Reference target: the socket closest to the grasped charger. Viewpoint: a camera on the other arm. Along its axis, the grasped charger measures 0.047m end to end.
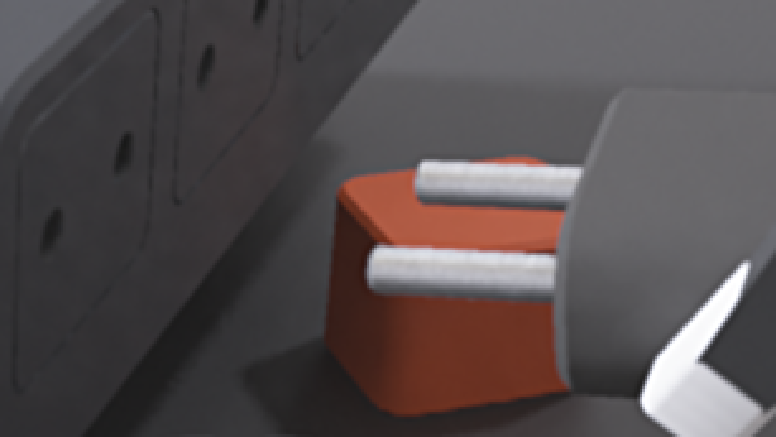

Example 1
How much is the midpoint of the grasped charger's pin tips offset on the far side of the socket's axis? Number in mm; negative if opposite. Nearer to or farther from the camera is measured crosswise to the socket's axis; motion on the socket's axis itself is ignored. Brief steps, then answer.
Tip at (396, 225), socket at (89, 195)
Gap along the axis ≈ 31.8 mm
Pushed straight in, it lands at (92, 158)
Its miss has a component of 4.6 px to the near side
Scale that way ≈ 3.21 px/mm
Offset = 4.6 / 3.21 = 1.4 mm
So: -1.4
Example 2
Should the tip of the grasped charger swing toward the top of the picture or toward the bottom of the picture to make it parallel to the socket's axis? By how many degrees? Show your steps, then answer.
Tip at (396, 225)
30 mm back along its center line: (708, 241)
If it were straight, that would be at (703, 292)
The difference has a component of 50.9 px toward the top of the picture
At about 10.68 px/mm, that's 50.9 / 10.68 = 4.8 mm
Its back end leans asin(4.8 / 30) = 9° that way, so its tip points toward the bottom of the picture
So: Up, 9°
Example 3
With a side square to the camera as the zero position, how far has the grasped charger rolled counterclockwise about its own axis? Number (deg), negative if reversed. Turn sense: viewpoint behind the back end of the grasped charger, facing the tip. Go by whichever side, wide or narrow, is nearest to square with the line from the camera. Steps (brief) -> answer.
Across its tip, its midline runs from (395, 205) to (397, 244)
Square to the camera, that would run from (397, 203) to (395, 246)
So it's rolled about 27° counterclockwise
So: 27
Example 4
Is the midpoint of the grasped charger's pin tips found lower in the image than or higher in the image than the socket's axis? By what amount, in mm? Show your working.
Tip at (396, 225), socket at (89, 195)
Gap along the axis ≈ 31.8 mm
Pushed straight in, it lands at (92, 158)
Its miss has a component of 37.0 px toward the top of the picture
Scale that way ≈ 9.94 px/mm
Offset = 37.0 / 9.94 = 3.7 mm
So: Higher, 3.7 mm
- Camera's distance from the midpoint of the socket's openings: 25.4 cm
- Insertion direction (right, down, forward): [-0.94, -0.21, 0.27]
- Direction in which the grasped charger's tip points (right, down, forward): [-0.95, -0.05, 0.30]
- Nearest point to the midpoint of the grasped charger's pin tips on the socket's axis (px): (391, 263)
